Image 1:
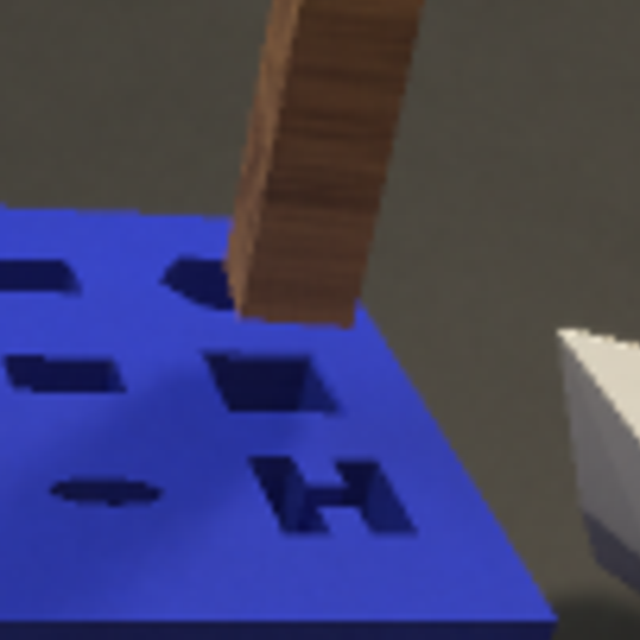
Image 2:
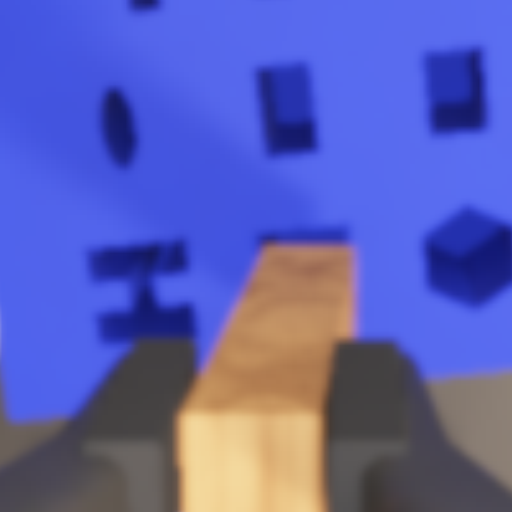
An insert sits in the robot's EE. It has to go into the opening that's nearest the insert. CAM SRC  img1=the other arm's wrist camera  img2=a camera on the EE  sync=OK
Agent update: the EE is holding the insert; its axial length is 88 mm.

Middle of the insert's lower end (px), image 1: (286, 295)
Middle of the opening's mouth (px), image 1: (271, 380)
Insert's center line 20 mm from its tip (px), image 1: (317, 145)
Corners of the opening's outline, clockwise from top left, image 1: (203, 351), (310, 354), (342, 411), (231, 408)
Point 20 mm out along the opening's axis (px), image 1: (302, 232)
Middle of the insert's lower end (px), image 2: (311, 291)
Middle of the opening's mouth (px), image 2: (306, 275)
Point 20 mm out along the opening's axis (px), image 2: (302, 305)
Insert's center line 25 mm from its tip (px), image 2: (298, 330)
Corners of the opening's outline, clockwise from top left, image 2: (256, 236), (346, 227), (355, 314), (267, 323)
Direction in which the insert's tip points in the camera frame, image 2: [0.04, -0.25, 0.97]
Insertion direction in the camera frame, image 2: [0.00, -0.26, 0.97]
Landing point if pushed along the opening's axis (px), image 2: (313, 275)
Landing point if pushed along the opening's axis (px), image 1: (270, 376)
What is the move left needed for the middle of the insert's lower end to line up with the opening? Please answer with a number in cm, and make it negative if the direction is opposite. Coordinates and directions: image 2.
0.1
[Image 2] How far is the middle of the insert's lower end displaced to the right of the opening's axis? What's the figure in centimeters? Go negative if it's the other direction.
0.1
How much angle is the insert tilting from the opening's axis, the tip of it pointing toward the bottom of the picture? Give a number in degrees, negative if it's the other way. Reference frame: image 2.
0
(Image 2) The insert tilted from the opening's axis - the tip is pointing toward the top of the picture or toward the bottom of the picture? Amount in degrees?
0 deg
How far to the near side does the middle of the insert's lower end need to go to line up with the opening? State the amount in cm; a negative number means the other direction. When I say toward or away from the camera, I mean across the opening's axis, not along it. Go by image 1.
0.1
